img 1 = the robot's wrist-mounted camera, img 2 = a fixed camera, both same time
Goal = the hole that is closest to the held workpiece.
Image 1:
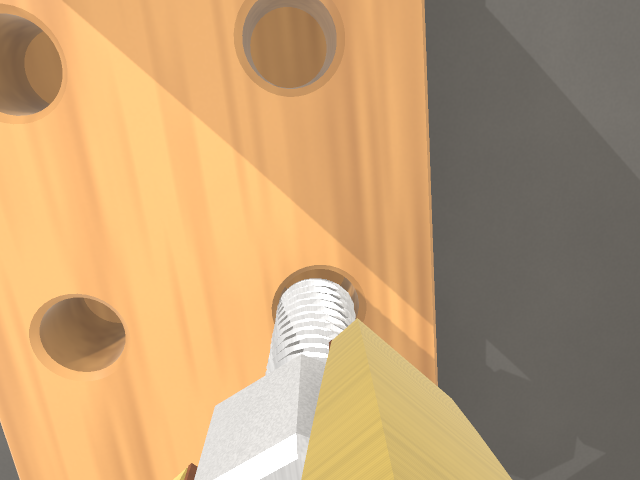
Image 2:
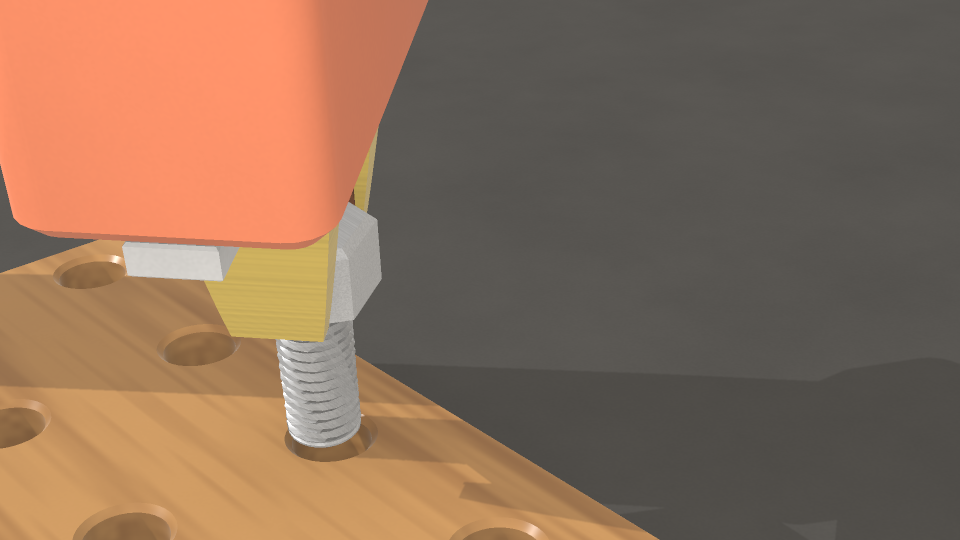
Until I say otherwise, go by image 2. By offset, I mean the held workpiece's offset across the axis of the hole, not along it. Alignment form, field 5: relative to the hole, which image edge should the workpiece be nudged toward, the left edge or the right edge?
Right edge
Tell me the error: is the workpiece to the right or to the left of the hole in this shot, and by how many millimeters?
To the left, 1 millimeter
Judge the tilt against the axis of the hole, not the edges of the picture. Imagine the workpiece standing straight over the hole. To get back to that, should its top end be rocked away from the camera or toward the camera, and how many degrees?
Away from the camera, 7 degrees.
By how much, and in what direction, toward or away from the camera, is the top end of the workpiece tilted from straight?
7° toward the camera
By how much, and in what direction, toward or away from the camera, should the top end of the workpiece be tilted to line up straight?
7° away from the camera
